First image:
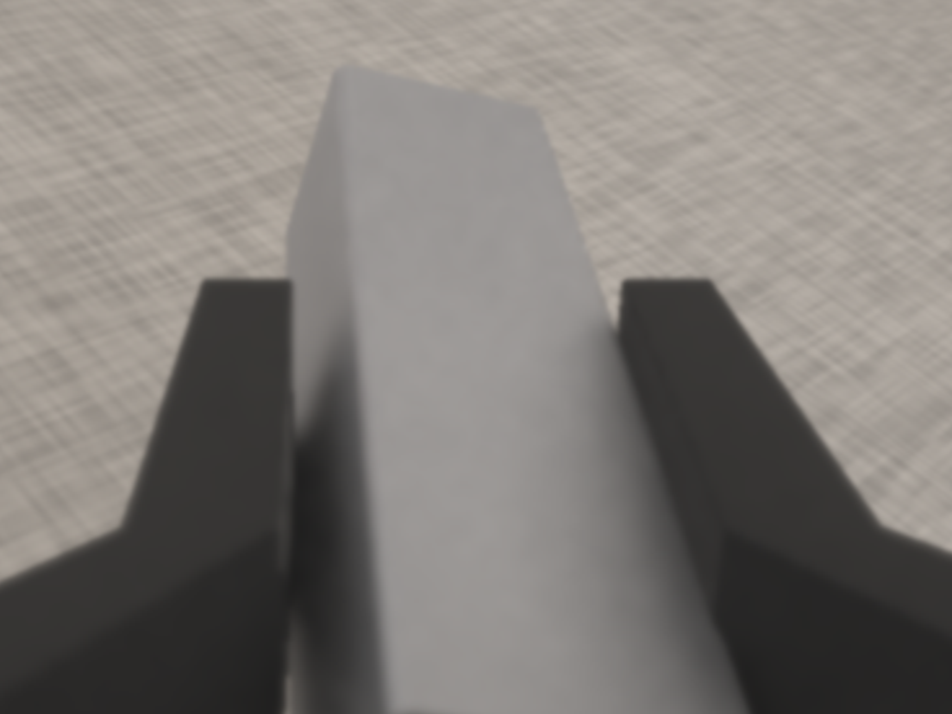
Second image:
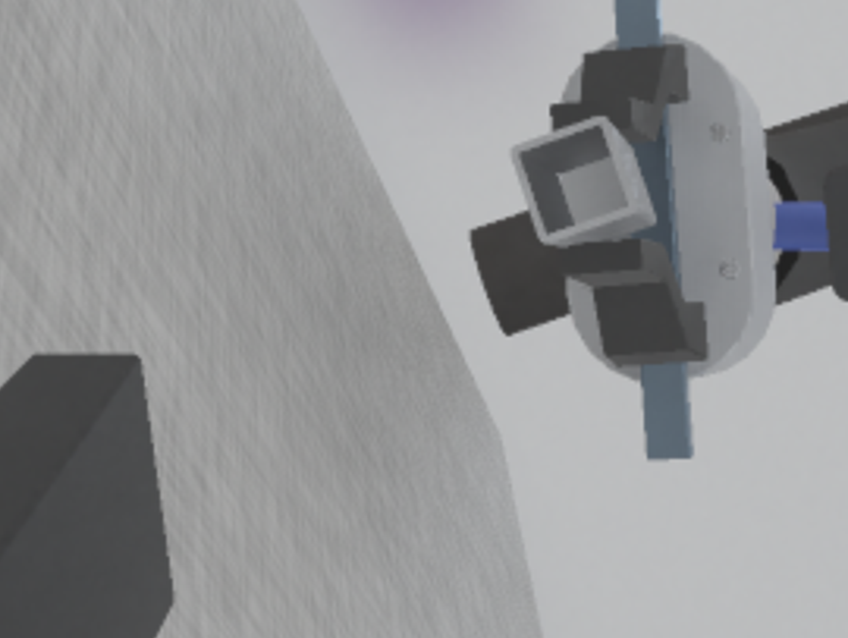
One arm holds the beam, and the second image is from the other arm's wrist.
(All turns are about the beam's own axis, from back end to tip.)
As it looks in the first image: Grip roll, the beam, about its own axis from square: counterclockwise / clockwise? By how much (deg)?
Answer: 15° clockwise
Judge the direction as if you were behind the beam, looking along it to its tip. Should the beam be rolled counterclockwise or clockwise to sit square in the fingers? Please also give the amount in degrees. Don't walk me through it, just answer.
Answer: 15° counterclockwise
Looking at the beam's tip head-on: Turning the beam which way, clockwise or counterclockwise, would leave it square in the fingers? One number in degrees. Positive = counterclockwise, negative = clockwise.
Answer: -15
